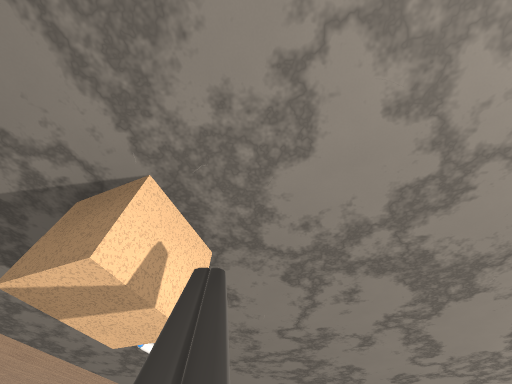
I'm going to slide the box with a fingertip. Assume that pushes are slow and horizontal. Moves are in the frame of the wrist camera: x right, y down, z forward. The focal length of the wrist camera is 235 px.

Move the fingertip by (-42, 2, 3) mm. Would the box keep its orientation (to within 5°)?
No

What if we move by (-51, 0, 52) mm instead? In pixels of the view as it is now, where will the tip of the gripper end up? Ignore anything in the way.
(149, 245)

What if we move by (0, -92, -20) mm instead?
(200, 38)

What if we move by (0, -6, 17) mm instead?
(217, 249)
